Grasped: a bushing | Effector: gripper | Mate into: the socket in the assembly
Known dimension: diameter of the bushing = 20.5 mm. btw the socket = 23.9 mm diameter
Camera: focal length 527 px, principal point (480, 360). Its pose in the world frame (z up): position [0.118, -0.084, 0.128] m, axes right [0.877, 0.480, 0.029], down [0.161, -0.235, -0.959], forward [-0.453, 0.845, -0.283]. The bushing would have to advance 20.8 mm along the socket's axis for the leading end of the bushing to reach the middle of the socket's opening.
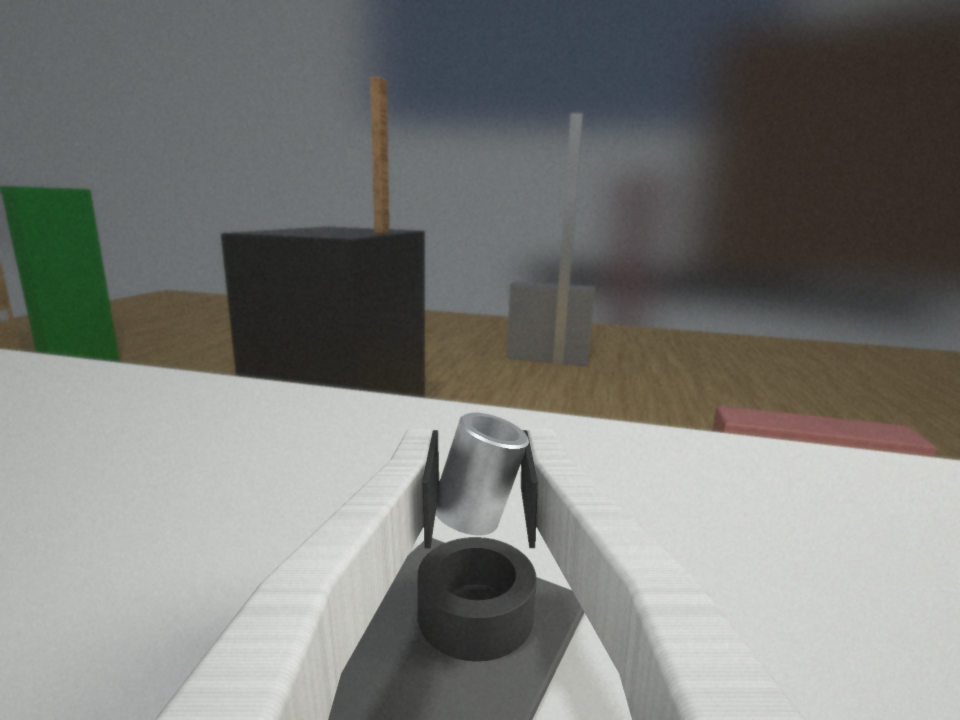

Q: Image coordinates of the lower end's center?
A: (465, 513)
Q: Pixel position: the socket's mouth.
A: (477, 572)
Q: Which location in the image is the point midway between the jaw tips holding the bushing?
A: (480, 458)
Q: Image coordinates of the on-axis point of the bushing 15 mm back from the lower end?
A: (480, 469)
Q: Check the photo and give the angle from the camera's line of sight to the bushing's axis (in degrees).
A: 59
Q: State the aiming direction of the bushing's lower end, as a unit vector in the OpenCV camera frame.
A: [-0.30, 0.92, 0.25]
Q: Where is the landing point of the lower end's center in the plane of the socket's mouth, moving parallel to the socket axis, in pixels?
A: (464, 572)
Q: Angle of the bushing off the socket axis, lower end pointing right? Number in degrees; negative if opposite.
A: -16
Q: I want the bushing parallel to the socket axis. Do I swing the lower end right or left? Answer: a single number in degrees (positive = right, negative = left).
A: +16
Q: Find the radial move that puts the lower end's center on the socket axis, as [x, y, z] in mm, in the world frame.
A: [3.3, 2.3, 0.0]
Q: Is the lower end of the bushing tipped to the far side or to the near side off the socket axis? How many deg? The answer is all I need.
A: 1 deg to the near side
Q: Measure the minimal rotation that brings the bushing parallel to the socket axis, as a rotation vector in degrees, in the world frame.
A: [8, -13, 0]
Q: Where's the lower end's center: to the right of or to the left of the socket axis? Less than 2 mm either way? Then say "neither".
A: Left
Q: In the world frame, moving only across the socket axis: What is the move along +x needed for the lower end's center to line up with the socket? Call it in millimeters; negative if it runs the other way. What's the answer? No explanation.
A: +3.3
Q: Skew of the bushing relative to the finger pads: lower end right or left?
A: Left
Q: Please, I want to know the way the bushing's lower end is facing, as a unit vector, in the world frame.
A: [-0.23, -0.15, -0.96]
